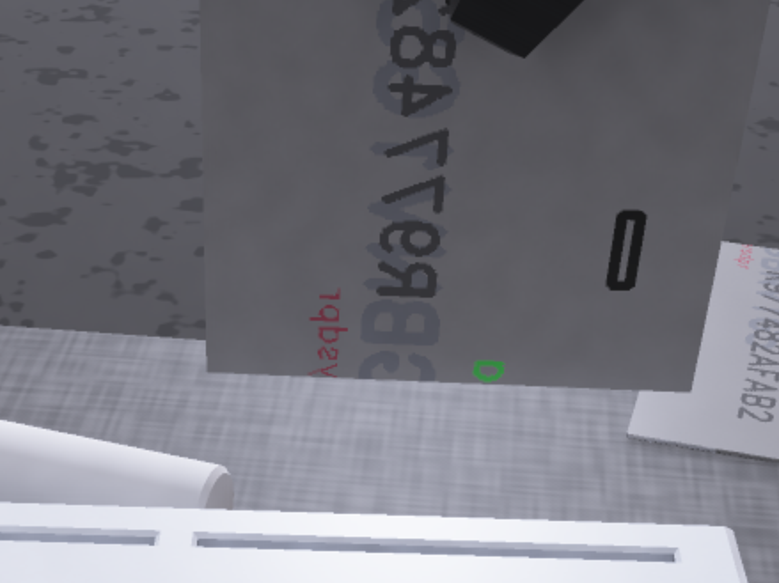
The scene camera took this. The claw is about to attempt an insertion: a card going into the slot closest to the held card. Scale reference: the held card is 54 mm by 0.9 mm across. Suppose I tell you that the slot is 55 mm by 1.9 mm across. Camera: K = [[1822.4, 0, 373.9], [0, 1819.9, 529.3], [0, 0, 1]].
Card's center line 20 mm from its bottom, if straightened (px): (461, 216)
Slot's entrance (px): (436, 547)

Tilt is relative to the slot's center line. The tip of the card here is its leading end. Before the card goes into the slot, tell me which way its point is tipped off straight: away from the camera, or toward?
Away

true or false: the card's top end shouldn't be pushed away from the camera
false
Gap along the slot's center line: 18.7 mm
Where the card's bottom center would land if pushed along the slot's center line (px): (439, 519)
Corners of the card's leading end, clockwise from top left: (219, 369), (677, 388), (678, 393), (219, 374)
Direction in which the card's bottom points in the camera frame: [-0.05, 0.75, 0.66]

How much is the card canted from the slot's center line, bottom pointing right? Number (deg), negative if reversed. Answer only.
-1
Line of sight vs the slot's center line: 55 deg
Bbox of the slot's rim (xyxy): [200, 534, 672, 559]

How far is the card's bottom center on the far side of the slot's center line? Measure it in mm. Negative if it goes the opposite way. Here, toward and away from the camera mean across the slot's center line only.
5.6

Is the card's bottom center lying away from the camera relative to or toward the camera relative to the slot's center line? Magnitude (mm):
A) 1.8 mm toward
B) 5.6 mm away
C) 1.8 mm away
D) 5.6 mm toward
B
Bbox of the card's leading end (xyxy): [219, 369, 678, 393]
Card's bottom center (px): (449, 381)
